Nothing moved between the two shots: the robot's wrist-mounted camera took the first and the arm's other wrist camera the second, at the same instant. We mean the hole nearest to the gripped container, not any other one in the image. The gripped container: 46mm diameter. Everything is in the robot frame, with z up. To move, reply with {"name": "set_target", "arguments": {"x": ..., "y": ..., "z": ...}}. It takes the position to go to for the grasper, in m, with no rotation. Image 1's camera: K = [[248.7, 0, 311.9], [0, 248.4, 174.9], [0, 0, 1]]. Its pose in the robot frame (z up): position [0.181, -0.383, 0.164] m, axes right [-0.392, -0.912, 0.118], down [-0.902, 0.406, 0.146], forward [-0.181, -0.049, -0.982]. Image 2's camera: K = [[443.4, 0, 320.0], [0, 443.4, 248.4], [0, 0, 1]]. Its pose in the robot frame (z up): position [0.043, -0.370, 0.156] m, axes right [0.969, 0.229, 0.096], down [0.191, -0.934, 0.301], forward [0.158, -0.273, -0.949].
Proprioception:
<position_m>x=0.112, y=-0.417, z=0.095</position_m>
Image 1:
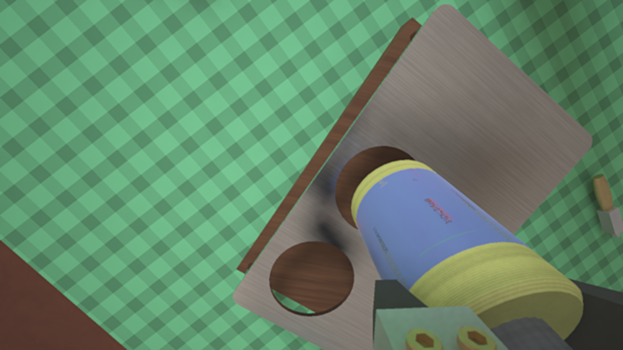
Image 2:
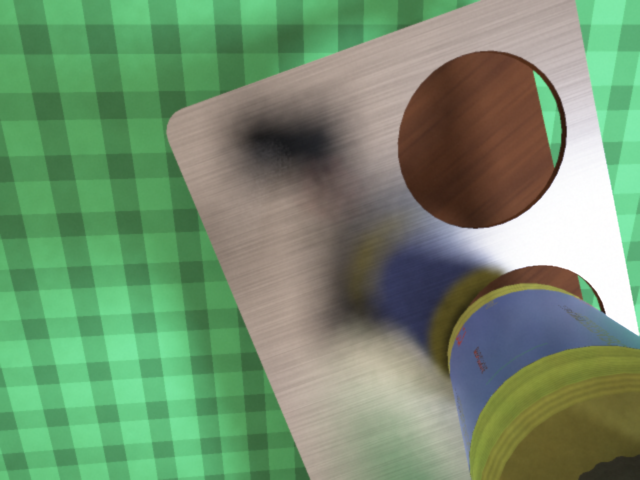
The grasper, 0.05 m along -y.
{"name": "set_target", "arguments": {"x": 0.112, "y": -0.467, "z": 0.095}}
